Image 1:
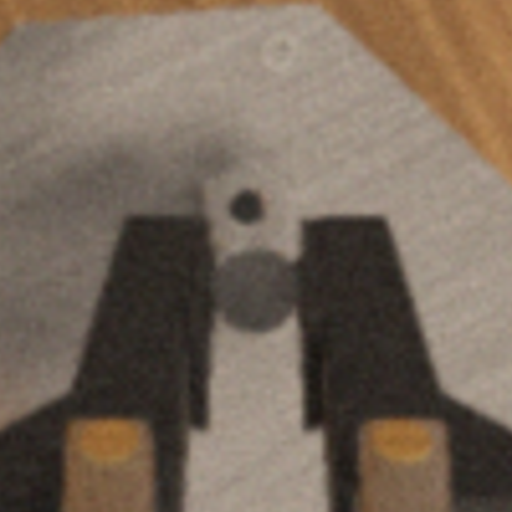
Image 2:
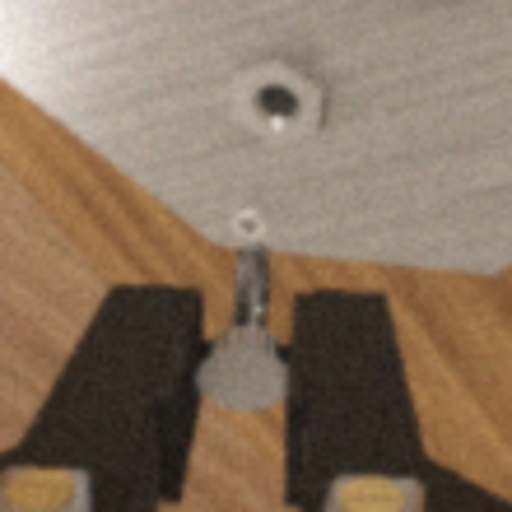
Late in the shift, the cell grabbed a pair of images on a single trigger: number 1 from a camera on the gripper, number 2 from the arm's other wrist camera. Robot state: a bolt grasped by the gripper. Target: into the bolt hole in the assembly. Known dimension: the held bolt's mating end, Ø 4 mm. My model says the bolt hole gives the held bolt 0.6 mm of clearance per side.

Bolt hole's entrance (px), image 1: (248, 209)
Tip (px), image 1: (256, 252)
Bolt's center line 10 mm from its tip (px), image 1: (256, 271)
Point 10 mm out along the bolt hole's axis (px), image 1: (261, 221)
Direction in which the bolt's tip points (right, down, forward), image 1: [0.00, -0.22, 0.98]
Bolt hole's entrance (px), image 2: (277, 105)
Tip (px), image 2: (255, 254)
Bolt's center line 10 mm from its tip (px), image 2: (249, 318)
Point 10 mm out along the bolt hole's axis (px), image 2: (258, 152)
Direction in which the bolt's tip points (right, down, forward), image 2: [0.02, -0.72, 0.70]
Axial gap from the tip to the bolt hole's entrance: 28 mm
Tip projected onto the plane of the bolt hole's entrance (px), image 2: (308, 108)
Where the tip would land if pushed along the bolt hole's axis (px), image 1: (219, 211)
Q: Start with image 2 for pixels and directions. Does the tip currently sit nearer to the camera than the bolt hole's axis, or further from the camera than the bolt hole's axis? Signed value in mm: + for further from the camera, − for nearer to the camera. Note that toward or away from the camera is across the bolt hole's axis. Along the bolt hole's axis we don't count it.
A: -1
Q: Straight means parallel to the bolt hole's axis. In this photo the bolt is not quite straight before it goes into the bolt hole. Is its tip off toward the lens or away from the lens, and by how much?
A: Away from the lens, 4°
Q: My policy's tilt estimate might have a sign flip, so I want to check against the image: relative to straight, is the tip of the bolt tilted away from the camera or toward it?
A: The tip is tilted away from the camera.
